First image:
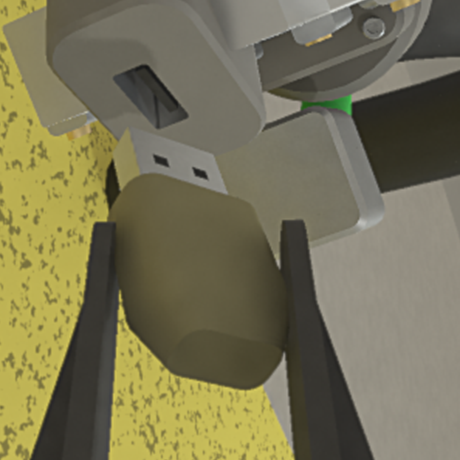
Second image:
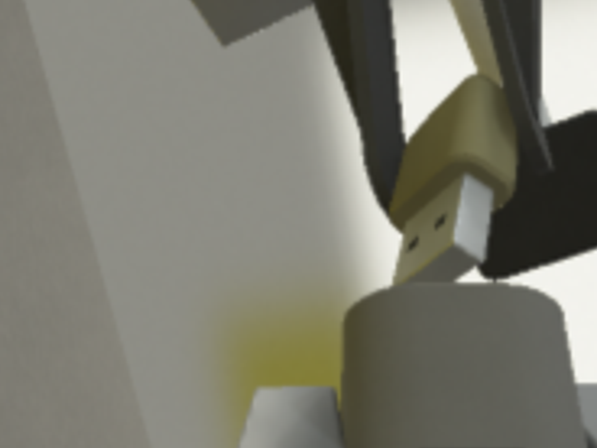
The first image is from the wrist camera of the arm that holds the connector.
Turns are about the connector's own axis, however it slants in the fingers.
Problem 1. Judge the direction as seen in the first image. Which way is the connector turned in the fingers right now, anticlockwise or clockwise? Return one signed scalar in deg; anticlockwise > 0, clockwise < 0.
-30
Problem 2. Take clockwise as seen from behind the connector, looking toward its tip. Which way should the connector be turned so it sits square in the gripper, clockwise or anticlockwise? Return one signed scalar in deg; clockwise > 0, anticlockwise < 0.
-30
